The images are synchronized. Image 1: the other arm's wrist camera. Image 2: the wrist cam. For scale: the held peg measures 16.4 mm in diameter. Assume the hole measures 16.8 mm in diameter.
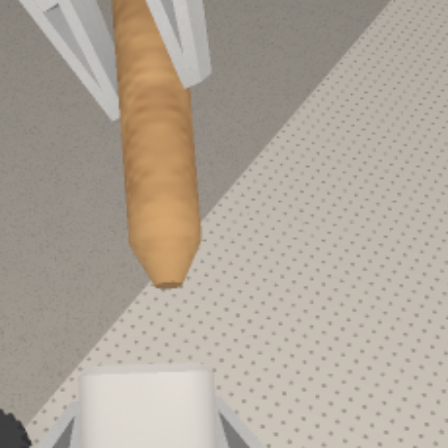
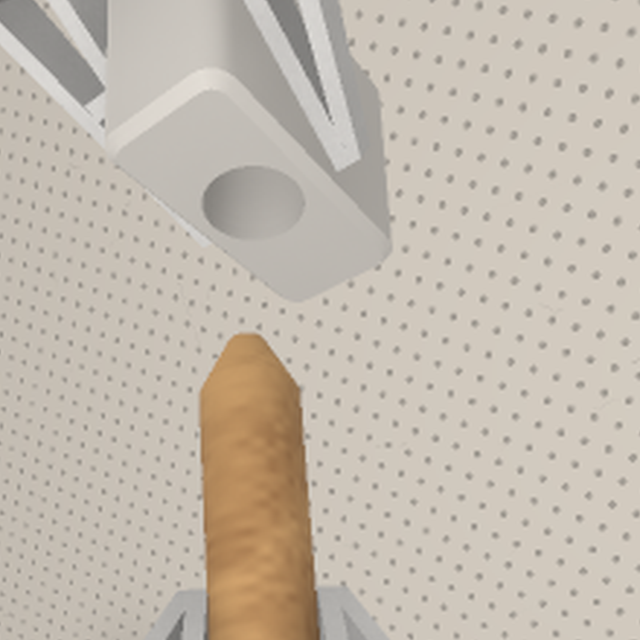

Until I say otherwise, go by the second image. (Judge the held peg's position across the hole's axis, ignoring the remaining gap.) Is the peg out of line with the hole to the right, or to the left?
left

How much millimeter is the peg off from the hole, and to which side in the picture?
1.8 mm to the left

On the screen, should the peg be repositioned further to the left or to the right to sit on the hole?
It should be repositioned further to the right.

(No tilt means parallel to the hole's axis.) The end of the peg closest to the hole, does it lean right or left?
It leans left.

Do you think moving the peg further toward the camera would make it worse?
No
